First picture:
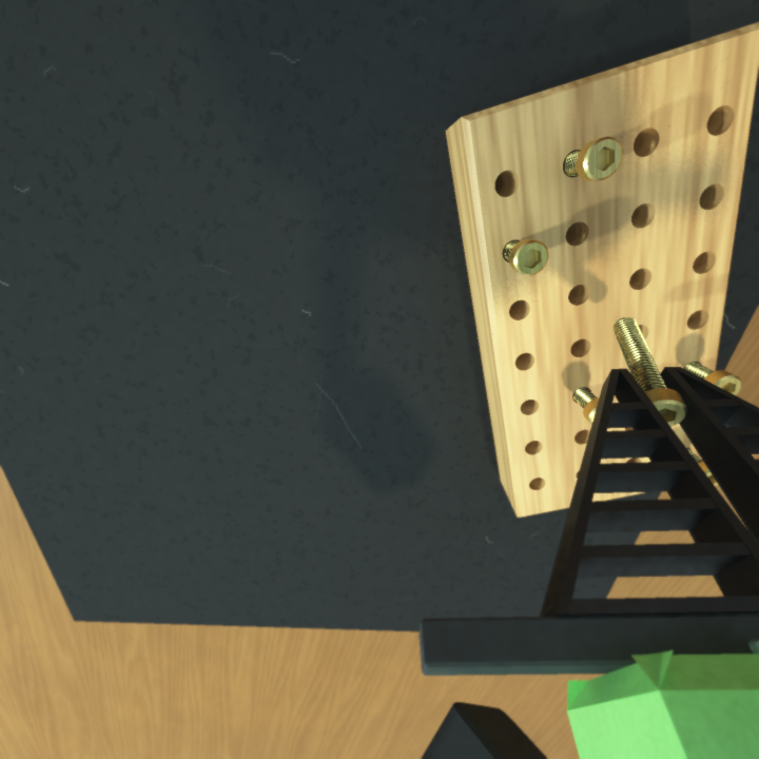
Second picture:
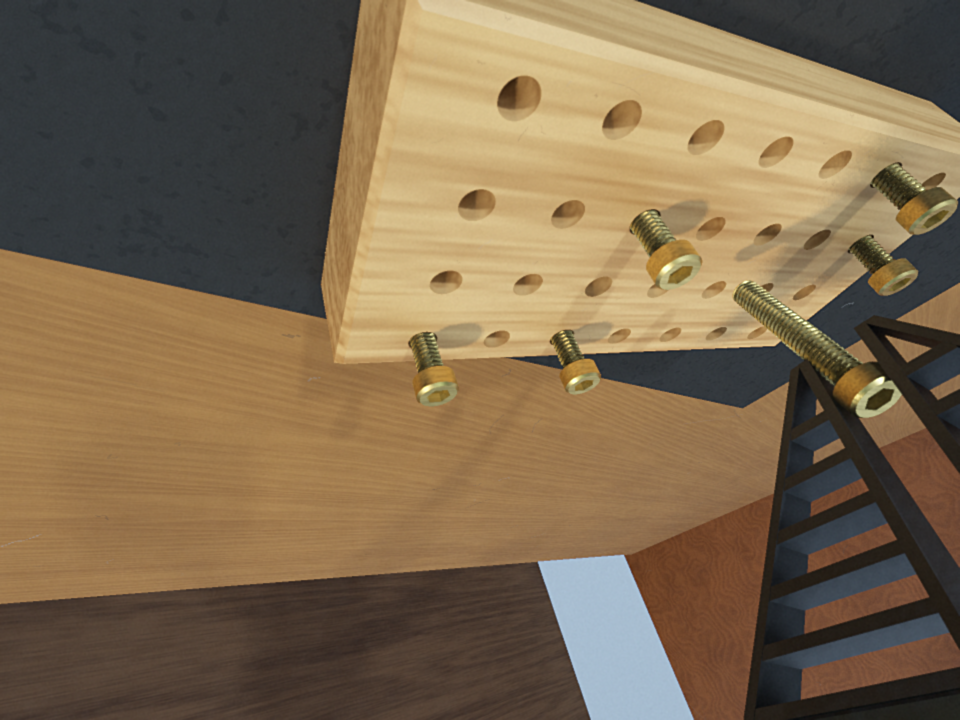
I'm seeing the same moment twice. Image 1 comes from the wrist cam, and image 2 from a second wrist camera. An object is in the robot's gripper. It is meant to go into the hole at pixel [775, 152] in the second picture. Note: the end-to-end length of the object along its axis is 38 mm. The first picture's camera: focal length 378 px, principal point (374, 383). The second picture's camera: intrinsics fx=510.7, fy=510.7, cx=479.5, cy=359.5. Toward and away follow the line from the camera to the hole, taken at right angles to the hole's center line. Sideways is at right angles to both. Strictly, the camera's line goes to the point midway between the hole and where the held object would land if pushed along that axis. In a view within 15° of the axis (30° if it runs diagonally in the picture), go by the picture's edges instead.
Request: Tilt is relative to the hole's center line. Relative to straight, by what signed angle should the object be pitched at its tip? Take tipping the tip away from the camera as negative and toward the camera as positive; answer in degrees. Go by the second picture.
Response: +18°
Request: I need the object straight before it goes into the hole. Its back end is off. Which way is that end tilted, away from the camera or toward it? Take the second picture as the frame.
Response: Toward the camera.
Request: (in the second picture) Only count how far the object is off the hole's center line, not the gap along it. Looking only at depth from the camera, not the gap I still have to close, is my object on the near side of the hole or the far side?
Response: It's on the far side.
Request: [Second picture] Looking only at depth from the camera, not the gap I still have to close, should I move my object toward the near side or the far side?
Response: Toward the near side.
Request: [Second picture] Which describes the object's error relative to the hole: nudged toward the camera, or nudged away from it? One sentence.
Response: It's nudged away from the camera.
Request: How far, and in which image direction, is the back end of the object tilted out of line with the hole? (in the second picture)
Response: 12° to the right
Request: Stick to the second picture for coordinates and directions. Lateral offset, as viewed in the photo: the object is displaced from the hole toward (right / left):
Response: Left
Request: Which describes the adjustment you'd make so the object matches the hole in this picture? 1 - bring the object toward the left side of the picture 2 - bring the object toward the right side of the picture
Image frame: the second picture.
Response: 2
